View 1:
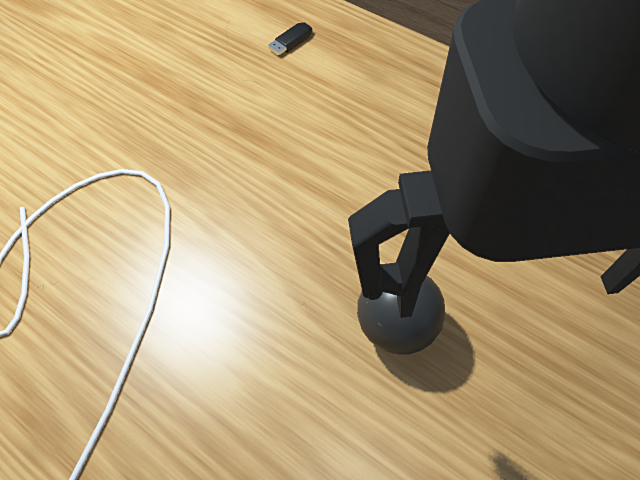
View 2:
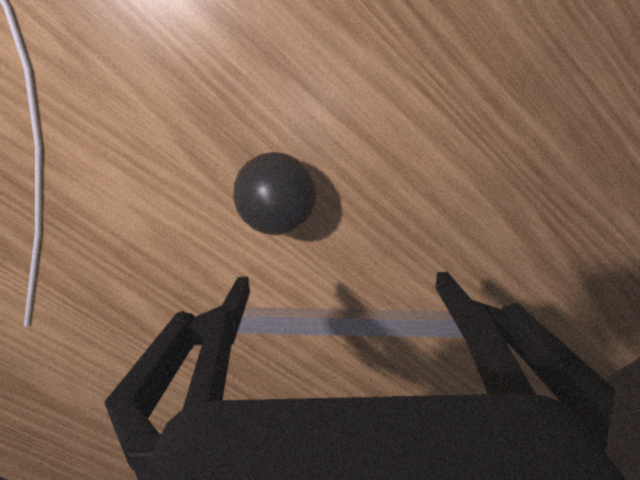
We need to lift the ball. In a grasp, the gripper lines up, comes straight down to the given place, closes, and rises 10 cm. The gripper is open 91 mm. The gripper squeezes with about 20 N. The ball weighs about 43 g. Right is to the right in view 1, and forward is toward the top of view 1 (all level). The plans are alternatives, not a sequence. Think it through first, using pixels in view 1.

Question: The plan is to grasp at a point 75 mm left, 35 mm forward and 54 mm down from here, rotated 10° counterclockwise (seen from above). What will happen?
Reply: Open fingertips: [266, 300] and [415, 260]
Their height above the table: 38 mm
Way in: clear.
The fingers overlap it by 5 mm from their tips.
They only catch its edge, so the first finger pushes it aside.
Answer: A finger catches its edge, and pushes it aside.

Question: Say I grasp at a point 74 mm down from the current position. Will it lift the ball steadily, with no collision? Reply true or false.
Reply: Open fingertips: [395, 356] and [549, 339]
Their height above the table: 19 mm
Way in: a finger hits the ball at [396, 338].
Answer: false

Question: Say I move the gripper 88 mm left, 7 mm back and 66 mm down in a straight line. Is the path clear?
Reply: Path of the gripper's tip: [507, 296] to [320, 355]
Height above the table: 93 mm to 27 mm
After 91 mm, a finger hits the ball at [429, 329].
Answer: No.

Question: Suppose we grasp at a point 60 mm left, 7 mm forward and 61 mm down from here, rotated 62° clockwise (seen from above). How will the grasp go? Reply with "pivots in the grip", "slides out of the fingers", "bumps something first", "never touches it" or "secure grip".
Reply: Open fingertips: [324, 271] and [421, 396]
Their height above the table: 31 mm
Way in: clear.
The fingers overlap it by 11 mm from their tips.
They meet a corner or a slope.
That's too steep for friction to hold.
Answer: slides out of the fingers

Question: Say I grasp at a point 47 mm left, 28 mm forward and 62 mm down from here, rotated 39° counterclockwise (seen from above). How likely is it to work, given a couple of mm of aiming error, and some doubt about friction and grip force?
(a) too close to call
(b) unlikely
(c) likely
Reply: Open fingertips: [336, 349] and [438, 246]
Their height above the table: 31 mm
Way in: clear.
The fingers overlap it by 20 mm from their tips.
Width at the pads: 48 mm
Once gripped, the pads press on it about 15° from head-on.
Weight: about 43 g
Center of mass: [400, 310], 9 mm horizontally from the middle of where it's gripped
The pads can hold that.
Answer: c
